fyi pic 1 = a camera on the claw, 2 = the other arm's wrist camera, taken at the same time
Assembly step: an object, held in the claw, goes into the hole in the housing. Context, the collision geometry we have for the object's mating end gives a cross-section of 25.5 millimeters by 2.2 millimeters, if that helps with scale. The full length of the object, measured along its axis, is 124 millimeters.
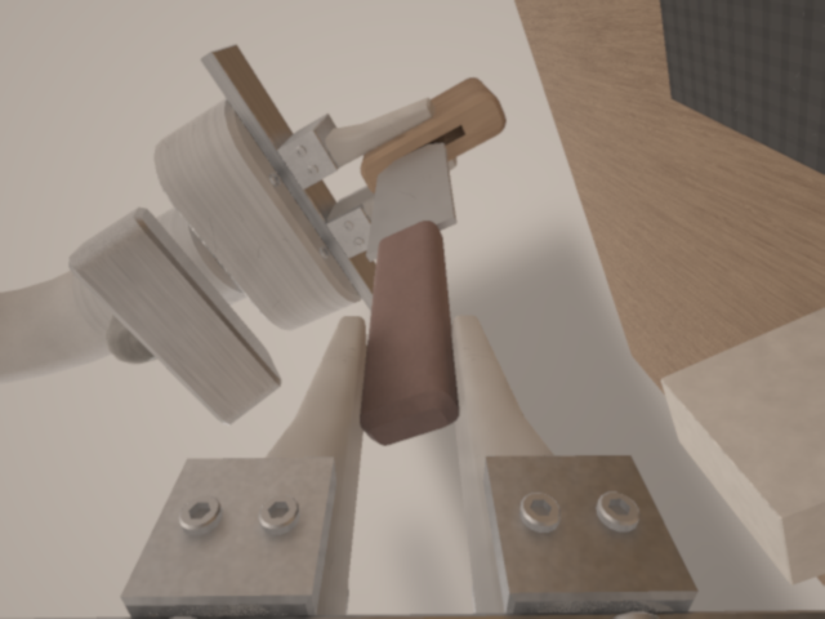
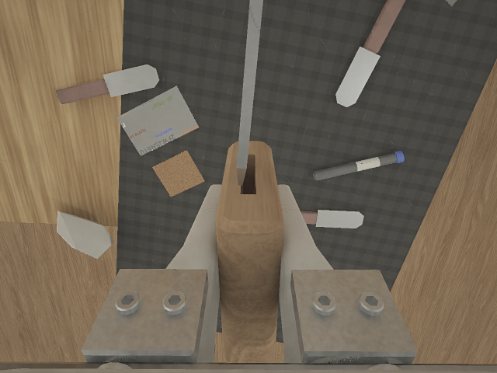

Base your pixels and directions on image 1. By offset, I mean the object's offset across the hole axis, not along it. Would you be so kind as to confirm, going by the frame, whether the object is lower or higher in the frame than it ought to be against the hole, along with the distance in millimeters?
Lower, 1.5 mm
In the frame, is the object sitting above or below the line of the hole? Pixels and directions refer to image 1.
Below
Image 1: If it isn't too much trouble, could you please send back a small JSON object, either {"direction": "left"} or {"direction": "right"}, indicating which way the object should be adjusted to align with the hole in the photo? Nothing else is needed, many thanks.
{"direction": "right"}
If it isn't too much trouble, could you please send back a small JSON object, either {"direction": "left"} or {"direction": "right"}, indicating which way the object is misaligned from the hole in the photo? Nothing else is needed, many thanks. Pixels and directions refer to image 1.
{"direction": "left"}
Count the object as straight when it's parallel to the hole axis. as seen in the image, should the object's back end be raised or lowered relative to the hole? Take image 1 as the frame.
it should be raised.
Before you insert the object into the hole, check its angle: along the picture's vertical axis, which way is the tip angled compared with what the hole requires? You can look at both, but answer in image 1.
Up
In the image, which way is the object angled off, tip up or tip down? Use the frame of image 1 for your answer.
Tip up
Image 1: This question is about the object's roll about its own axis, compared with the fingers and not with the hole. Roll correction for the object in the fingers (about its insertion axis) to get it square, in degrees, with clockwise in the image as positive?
27°
